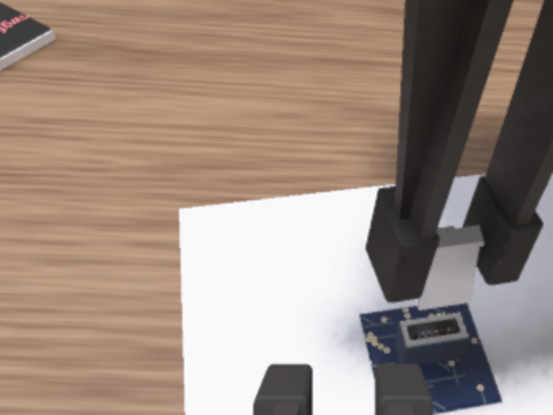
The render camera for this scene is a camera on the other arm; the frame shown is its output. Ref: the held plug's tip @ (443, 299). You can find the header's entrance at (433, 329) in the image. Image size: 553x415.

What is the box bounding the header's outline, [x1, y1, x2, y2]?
[405, 317, 461, 340]

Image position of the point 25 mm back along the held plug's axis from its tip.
(447, 248)

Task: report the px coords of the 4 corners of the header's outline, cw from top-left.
(405, 325), (456, 317), (461, 332), (410, 340)

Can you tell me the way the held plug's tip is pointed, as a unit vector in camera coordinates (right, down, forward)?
[0.04, 0.65, 0.76]

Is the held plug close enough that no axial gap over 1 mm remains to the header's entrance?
no

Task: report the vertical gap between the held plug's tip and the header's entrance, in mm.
18.1 mm

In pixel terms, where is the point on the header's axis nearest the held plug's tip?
(441, 294)

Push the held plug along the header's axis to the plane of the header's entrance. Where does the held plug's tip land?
(435, 334)

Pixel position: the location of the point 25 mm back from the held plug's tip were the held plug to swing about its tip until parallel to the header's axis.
(456, 243)

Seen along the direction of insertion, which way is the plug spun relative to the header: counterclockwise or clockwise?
It's spun clockwise.

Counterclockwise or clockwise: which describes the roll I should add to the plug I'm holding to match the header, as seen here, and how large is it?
Counterclockwise, 3.5°.

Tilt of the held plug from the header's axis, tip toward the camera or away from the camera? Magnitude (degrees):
away, 4.8 degrees

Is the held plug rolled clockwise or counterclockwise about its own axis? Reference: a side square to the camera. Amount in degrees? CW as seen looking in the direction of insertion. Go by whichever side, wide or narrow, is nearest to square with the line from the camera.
counterclockwise, 16.4 degrees

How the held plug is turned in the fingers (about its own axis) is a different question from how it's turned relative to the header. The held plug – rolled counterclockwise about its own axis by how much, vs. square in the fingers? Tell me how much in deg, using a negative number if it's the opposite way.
-8.7

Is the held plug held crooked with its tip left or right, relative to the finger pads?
right

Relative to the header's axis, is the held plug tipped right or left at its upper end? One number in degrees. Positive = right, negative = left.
-4.3

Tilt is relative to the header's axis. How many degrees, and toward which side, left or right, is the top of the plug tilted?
4.3 degrees, left

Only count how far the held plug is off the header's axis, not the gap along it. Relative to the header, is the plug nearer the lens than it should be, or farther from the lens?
Nearer

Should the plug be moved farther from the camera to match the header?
Yes
